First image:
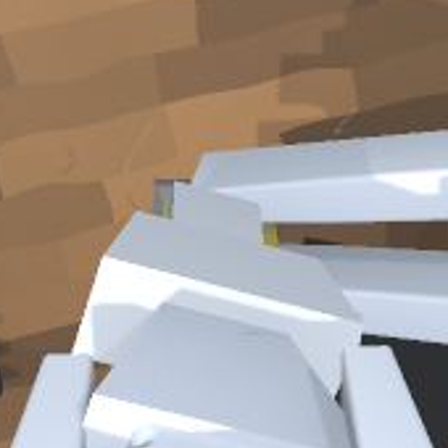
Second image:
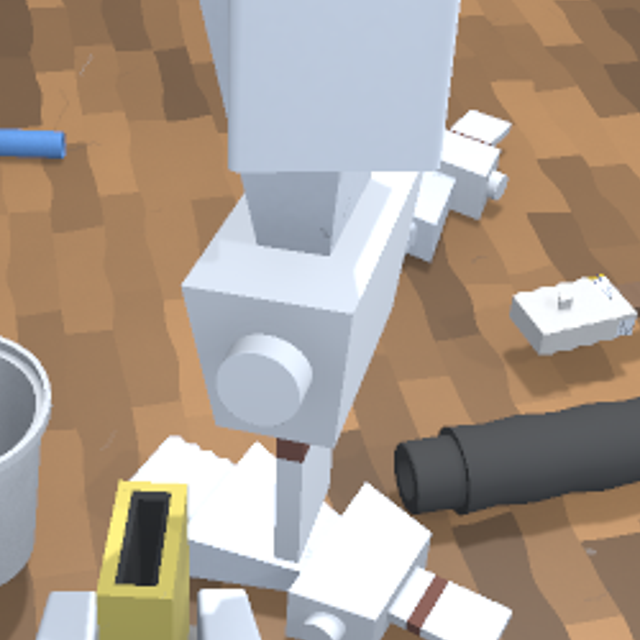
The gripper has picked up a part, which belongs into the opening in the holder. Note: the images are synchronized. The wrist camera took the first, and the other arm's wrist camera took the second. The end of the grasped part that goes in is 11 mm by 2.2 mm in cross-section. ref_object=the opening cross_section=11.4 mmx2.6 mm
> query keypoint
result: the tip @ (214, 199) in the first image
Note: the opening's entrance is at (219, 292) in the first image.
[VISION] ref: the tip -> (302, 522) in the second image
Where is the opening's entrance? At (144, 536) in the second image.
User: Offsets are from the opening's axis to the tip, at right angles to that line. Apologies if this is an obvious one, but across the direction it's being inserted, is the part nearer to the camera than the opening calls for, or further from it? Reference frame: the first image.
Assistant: nearer

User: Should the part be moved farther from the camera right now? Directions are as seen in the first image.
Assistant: Yes

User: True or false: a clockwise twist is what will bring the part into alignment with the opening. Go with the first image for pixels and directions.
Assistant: False

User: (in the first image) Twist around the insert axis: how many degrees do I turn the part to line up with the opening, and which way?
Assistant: 14°, counterclockwise

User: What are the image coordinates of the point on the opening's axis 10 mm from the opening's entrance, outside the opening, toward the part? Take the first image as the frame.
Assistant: (220, 335)

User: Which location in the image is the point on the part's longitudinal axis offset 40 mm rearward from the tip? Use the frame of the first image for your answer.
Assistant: (219, 392)

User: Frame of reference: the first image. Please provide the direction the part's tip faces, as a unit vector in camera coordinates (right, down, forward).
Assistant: [-0.03, -0.40, 0.92]

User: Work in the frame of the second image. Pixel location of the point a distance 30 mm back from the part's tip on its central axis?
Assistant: (316, 220)

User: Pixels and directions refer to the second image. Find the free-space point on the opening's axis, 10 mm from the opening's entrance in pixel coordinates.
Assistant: (140, 446)

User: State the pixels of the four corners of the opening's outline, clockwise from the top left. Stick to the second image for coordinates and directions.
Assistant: (137, 494), (164, 496), (151, 581), (121, 580)

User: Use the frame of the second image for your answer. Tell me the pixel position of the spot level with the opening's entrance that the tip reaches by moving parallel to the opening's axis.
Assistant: (302, 533)

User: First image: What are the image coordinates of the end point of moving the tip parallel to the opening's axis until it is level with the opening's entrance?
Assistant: (214, 194)
